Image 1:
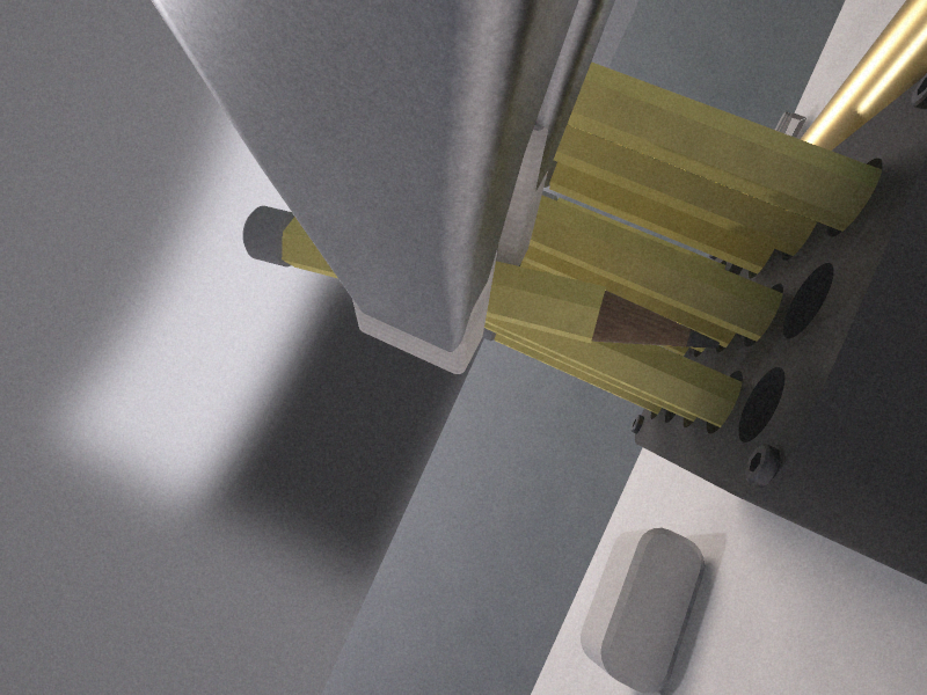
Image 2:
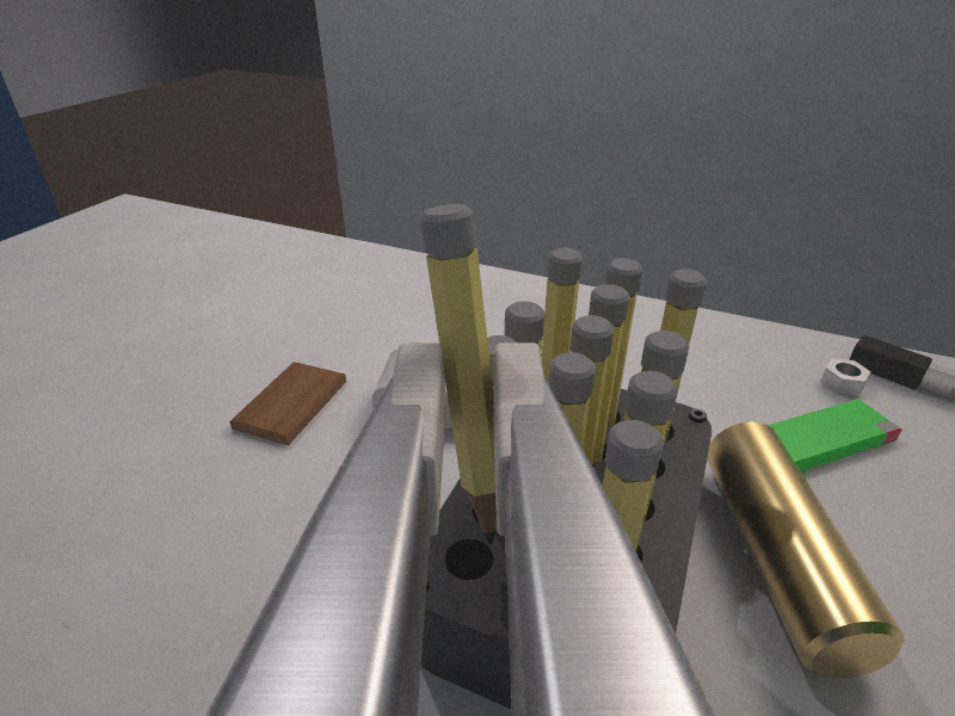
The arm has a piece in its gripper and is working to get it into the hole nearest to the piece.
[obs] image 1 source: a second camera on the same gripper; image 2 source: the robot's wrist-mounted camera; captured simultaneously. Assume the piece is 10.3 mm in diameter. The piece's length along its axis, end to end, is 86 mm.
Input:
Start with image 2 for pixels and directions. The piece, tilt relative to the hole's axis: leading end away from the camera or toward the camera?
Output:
toward
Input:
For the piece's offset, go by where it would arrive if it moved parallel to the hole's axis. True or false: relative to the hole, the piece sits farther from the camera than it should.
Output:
False
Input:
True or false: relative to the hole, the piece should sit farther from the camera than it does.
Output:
True
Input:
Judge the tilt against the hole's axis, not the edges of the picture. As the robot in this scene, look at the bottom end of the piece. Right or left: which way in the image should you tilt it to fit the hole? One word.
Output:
left
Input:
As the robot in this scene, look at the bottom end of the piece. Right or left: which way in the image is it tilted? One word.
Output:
right
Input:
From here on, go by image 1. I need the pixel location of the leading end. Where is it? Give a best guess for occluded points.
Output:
(718, 345)
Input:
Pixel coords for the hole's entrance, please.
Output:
(760, 404)
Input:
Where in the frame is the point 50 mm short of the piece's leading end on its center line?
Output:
(429, 274)
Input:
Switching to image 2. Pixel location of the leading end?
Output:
(490, 543)
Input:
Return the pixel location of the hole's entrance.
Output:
(469, 558)
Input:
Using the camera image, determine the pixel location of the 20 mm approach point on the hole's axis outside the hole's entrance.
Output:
(468, 508)
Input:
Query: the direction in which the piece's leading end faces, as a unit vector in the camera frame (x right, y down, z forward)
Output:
[0.11, 0.89, 0.45]
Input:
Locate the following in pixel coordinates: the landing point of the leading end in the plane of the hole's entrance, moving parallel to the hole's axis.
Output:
(490, 566)
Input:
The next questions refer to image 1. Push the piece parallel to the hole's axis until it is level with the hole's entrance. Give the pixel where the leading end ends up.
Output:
(775, 369)
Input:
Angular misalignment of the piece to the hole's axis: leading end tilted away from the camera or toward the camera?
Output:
toward
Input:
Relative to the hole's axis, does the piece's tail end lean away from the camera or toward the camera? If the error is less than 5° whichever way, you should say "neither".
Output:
neither
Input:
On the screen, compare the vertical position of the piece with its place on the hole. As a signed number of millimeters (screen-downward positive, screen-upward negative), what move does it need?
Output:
+6.0 mm
